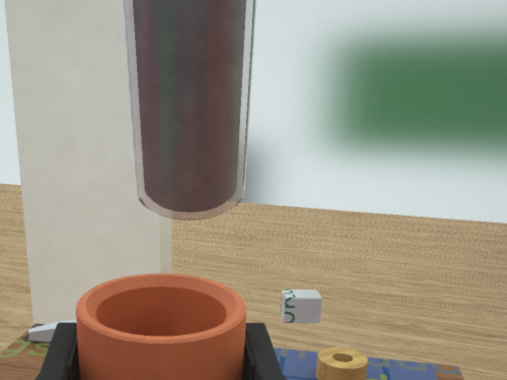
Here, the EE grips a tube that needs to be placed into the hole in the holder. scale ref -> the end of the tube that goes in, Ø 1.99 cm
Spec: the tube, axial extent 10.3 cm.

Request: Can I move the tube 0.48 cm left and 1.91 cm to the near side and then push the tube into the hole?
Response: No. Tilt the tube's back end 17° to the far side, pivoting on its leading end. Then make that move, and push it straight in.
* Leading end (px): (190, 194)
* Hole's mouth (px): (161, 302)
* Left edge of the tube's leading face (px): (142, 194)
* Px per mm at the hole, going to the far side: 2.4
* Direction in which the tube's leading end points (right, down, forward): [0.03, 0.77, 0.63]
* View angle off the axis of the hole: 67°
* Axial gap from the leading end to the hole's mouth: 1.36 cm
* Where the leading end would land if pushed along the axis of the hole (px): (188, 263)
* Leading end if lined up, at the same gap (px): (161, 221)
